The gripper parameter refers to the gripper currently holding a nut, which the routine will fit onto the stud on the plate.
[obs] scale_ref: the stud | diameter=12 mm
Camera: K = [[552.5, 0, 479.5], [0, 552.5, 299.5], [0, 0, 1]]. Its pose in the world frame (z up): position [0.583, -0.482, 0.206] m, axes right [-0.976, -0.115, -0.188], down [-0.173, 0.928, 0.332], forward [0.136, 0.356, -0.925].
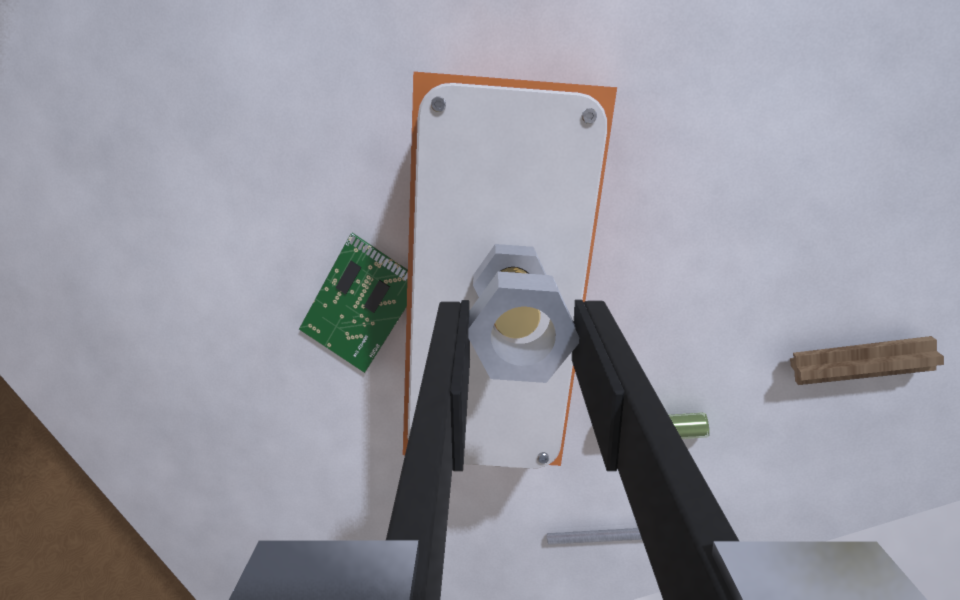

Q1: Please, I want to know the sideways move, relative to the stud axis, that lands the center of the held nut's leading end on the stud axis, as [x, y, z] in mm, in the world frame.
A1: [-1.0, 6.7, -0.1]
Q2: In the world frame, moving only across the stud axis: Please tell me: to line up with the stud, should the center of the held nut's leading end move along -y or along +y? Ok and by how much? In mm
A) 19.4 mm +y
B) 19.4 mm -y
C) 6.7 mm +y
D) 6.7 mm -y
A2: C
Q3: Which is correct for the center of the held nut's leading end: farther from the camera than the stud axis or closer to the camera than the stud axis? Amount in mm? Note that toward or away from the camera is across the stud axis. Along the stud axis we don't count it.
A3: closer, 6.7 mm
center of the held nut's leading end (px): [520, 316]
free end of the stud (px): [516, 317]
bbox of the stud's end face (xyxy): [492, 295, 540, 339]
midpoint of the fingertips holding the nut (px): [521, 330]
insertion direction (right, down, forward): [0.01, -0.35, 0.94]
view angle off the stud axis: 22.5°
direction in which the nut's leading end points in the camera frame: [0.01, -0.35, 0.94]
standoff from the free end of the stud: 16.2 mm
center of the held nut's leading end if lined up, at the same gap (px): [520, 346]
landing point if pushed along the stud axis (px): [516, 290]
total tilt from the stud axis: 0.0°
